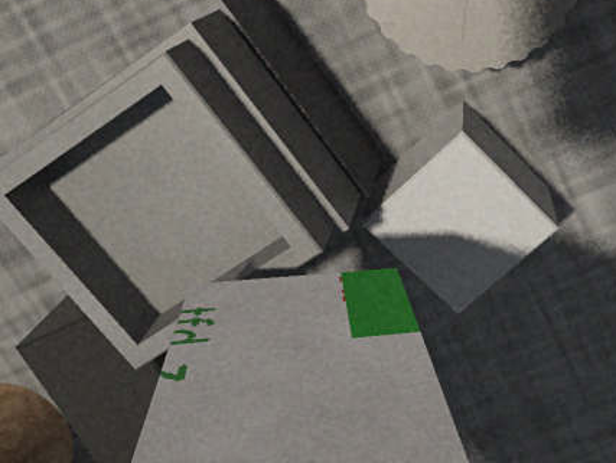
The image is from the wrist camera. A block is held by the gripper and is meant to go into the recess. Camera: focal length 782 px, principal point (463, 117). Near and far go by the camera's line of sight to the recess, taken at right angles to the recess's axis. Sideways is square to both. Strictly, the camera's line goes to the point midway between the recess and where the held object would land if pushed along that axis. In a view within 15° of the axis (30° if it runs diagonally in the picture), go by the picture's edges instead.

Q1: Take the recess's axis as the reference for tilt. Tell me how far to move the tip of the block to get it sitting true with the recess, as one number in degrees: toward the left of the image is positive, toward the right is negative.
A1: -7.5°
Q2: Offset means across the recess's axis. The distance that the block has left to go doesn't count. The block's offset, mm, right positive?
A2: 34.0 mm
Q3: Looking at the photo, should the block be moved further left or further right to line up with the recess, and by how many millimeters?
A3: Further left, 34.0 mm
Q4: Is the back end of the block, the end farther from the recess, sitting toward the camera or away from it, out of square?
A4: Toward the camera
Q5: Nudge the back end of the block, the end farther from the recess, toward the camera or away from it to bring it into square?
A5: Away from it
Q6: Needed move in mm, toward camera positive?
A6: 5.9 mm
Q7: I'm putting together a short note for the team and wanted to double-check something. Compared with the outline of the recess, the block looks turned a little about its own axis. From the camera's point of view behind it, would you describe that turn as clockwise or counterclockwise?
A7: Clockwise
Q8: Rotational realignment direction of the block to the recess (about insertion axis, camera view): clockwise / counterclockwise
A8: counterclockwise
